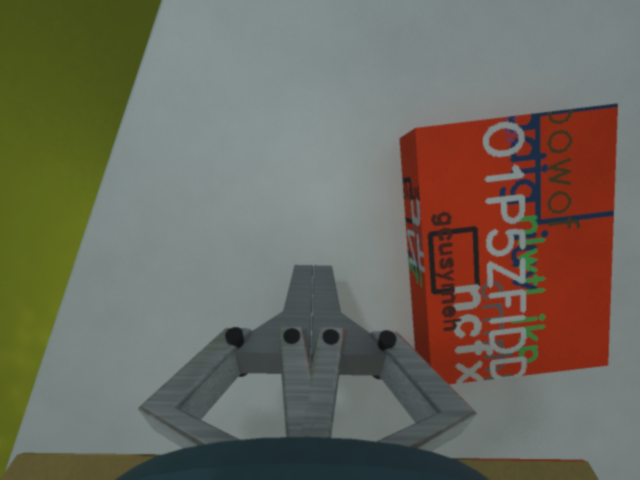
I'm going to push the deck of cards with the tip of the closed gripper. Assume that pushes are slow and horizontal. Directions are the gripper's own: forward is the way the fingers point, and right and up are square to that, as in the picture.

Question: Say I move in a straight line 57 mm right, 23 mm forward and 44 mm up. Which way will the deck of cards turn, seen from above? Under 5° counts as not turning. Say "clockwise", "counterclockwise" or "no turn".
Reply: clockwise

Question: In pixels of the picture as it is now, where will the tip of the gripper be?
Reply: [485, 139]

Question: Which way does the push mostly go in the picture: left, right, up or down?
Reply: right

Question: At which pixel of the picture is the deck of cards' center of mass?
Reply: [502, 249]
